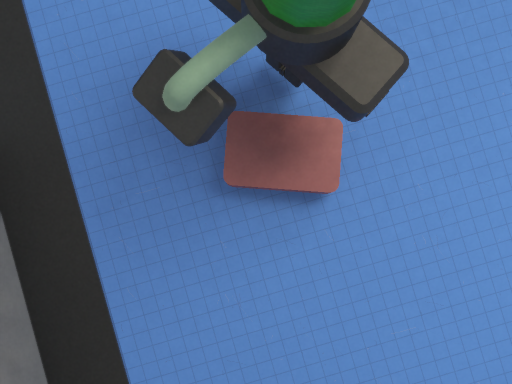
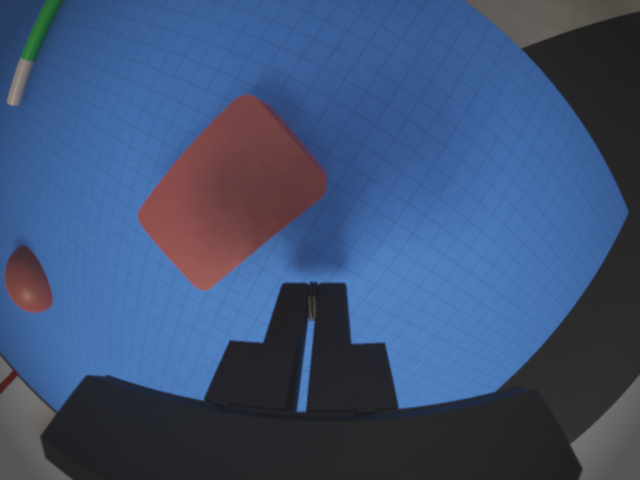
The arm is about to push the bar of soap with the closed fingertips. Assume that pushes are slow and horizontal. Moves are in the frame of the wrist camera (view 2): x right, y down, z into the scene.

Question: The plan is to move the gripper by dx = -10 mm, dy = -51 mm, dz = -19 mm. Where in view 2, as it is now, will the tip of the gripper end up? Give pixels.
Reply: (291, 181)

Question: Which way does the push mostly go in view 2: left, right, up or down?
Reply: up

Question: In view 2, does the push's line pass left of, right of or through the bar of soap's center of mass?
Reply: Right of it

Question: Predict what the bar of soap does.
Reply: It slides, and turns counterclockwise by about 30° (seen from above).
